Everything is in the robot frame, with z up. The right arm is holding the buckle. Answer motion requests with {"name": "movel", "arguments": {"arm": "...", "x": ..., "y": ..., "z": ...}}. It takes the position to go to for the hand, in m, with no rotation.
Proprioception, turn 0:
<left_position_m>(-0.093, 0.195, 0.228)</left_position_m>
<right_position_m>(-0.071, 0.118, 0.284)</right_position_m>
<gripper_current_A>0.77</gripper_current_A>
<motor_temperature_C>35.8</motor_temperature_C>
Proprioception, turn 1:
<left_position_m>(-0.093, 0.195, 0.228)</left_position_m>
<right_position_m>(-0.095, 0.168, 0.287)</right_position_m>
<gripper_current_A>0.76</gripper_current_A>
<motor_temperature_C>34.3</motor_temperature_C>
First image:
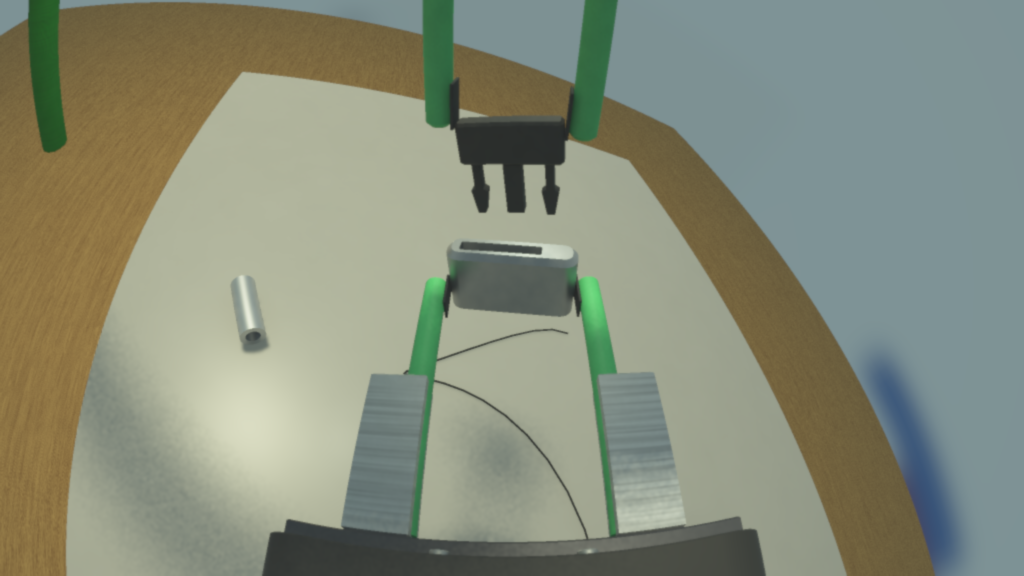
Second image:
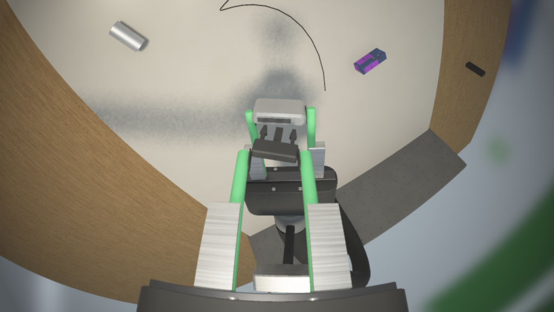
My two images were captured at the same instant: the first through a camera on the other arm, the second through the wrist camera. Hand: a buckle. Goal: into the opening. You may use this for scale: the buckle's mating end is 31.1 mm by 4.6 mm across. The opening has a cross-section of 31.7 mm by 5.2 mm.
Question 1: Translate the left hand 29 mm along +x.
{"name": "movel", "arguments": {"arm": "left", "x": -0.064, "y": 0.195, "z": 0.228}}
